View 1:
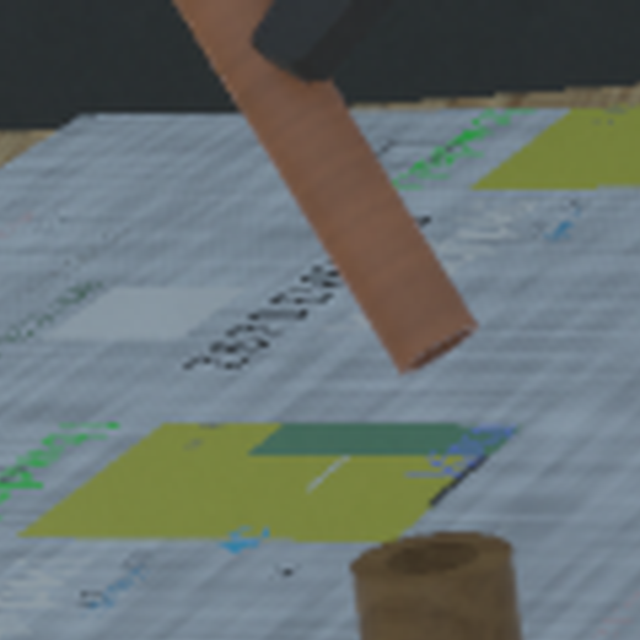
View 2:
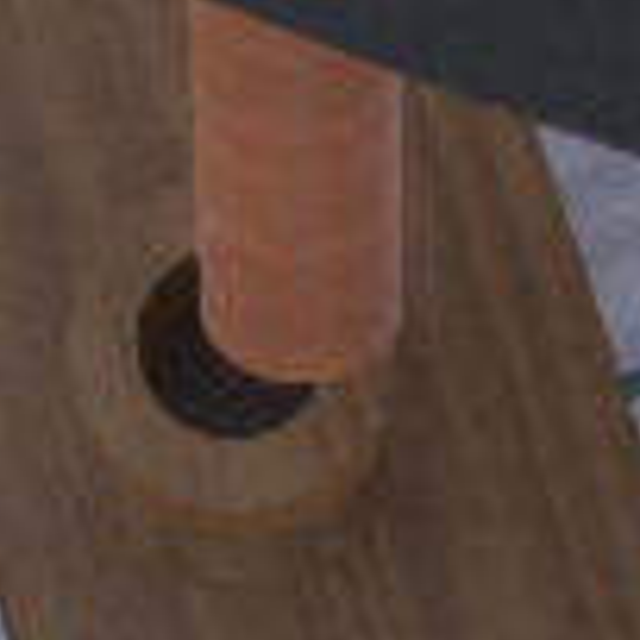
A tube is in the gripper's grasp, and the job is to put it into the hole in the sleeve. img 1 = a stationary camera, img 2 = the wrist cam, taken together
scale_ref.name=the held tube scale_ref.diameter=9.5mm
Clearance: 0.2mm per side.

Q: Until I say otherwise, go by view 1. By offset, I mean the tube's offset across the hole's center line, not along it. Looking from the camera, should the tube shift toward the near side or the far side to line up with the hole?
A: Near side
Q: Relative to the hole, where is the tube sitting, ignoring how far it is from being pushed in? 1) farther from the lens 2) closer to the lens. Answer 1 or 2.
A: 1
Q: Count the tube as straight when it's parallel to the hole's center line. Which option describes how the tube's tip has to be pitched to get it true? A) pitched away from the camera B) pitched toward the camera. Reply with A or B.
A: A
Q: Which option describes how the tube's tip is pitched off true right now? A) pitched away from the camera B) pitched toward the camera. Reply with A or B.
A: B
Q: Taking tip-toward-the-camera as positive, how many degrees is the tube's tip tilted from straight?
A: 25.1 degrees
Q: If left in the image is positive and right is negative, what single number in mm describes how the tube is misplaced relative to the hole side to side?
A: -3.4 mm
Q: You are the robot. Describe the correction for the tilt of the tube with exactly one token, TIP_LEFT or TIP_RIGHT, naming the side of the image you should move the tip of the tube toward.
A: TIP_LEFT
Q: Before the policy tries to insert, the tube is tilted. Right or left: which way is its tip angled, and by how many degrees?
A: Right, 24.3 degrees
